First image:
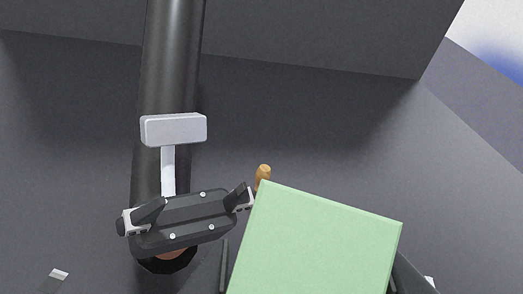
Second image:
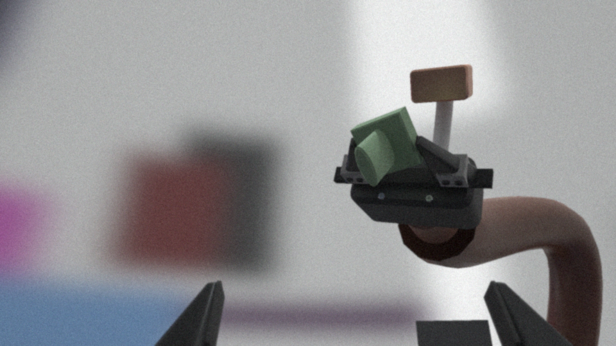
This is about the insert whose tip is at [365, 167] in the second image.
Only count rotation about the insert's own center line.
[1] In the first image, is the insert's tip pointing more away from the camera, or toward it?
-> away
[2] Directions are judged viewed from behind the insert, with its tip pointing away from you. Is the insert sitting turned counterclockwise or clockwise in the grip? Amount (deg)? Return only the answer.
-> 17° clockwise
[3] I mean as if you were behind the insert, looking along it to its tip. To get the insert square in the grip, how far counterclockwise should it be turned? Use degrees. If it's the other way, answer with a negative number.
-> 17
